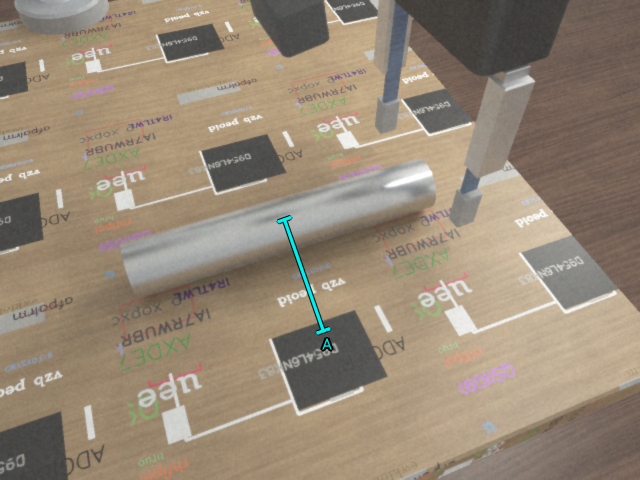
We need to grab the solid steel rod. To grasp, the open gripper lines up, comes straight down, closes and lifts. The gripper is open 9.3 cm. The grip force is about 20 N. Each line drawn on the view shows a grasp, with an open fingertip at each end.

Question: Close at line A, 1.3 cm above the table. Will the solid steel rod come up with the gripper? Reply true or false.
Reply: false
